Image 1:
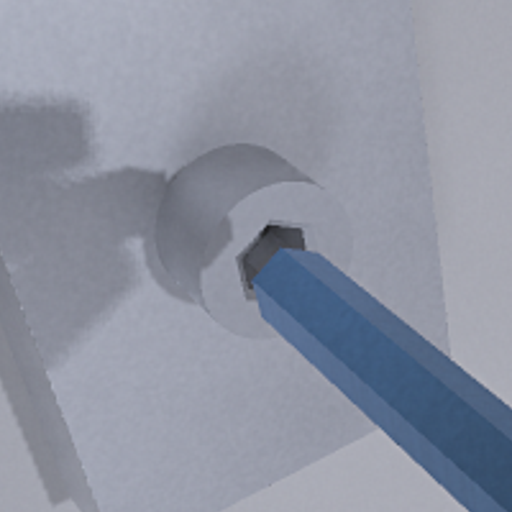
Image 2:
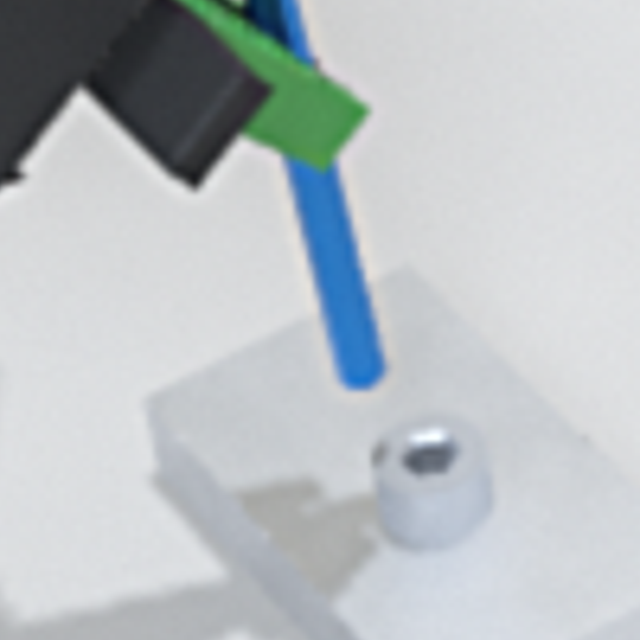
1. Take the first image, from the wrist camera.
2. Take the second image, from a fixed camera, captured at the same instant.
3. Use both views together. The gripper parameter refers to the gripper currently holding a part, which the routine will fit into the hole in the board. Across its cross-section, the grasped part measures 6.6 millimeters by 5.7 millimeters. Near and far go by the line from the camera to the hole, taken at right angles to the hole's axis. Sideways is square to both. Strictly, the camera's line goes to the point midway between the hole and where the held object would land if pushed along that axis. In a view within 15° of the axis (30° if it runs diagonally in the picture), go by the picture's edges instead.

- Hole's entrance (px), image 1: [279, 262]
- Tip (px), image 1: [287, 282]
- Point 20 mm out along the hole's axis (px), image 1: [406, 370]
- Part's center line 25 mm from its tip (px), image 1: [465, 437]
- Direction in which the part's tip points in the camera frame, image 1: [-0.56, -0.47, 0.68]
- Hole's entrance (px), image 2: [429, 454]
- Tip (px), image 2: [363, 377]
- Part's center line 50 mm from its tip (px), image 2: [287, 68]
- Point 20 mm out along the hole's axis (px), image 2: [411, 337]
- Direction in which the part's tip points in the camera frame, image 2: [0.13, 0.85, 0.52]
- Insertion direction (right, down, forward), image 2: [0.07, 0.84, 0.54]
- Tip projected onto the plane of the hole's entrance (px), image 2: [374, 444]
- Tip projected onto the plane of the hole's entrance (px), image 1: [217, 222]
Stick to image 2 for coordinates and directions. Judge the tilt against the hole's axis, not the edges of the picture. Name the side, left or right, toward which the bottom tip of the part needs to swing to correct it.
left
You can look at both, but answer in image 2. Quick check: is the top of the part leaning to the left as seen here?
Yes.
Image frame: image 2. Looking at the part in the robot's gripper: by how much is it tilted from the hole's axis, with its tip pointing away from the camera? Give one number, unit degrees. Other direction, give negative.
-2
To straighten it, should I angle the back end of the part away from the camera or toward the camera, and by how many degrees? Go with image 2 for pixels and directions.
Toward the camera, 2 degrees
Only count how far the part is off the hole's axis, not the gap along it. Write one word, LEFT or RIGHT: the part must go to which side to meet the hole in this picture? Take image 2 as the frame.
RIGHT
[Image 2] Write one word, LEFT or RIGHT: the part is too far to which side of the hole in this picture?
LEFT
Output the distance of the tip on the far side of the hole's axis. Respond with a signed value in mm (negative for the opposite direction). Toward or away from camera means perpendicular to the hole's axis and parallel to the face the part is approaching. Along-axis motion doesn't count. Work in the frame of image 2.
3.6
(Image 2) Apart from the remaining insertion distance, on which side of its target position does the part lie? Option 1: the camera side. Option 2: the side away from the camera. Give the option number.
2
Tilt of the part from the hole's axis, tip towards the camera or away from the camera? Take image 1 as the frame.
Away
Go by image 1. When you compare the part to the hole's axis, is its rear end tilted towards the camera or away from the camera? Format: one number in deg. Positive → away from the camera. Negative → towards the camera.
-4
